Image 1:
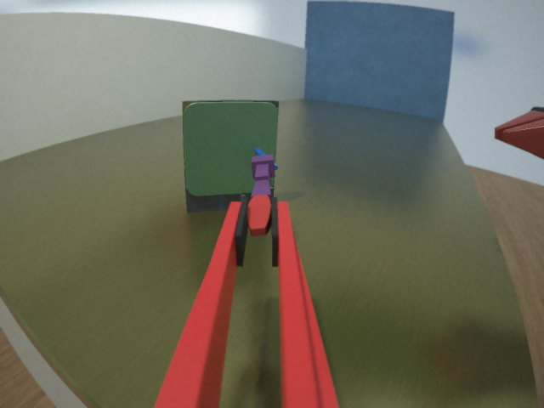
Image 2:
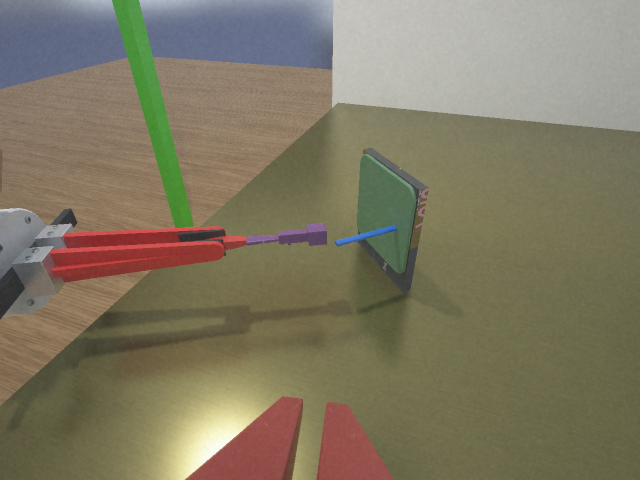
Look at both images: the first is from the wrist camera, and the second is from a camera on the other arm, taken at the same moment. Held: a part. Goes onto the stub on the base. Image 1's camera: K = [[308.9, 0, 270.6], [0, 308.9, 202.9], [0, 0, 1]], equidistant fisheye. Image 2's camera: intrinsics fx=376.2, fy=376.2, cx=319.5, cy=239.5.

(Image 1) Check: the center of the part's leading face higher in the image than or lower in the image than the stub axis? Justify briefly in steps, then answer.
Leading end at [263, 163], stub at [274, 167]
Gap along the axis ≈ 4.3 mm
Pushed straight on, it lands at [262, 161]
Its miss has a component of 7.2 px toward the top of the picture
Scale that way ≈ 1.44 px/mm
Offset = 7.2 / 1.44 = 5.0 mm
Answer: Higher

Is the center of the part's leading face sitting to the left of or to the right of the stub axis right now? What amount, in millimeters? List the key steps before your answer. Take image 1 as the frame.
Leading end at [263, 163], stub at [274, 167]
Gap along the axis ≈ 4.3 mm
Pushed straight on, it lands at [262, 161]
Its miss has a component of 12.4 px left
Scale that way ≈ 1.47 px/mm
Offset = 12.4 / 1.47 = 8.4 mm
Answer: 8.4 mm left

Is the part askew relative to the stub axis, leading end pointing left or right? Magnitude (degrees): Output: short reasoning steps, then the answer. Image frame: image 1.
Leading end at [263, 163]
50 mm back along its center line: [261, 193]
If it were straight, that would be at [289, 192]
The difference has a component of 26.8 px left
At about 1.96 px/mm, that's 26.8 / 1.96 = 13.7 mm
Its rear end leans asin(13.7 / 50) = 16° that way, so its leading end points right
Answer: 16° right
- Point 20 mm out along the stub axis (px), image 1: [283, 177]
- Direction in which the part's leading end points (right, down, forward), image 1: [0.00, -0.42, 0.91]
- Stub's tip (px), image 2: [336, 243]
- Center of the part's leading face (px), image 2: [325, 233]
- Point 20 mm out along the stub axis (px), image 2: [310, 250]
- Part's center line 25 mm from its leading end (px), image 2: [290, 236]
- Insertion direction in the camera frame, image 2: [0.92, -0.24, 0.32]
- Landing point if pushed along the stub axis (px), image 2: [331, 232]

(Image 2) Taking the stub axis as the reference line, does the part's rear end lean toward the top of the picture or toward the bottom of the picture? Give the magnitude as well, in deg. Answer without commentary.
9° up

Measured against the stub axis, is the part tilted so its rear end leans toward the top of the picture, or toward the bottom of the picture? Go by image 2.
Up

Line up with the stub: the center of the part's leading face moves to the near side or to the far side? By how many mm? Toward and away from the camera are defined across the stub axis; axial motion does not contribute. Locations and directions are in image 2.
4.0 mm to the near side

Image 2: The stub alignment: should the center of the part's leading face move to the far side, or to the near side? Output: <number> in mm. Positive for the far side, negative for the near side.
-4.0
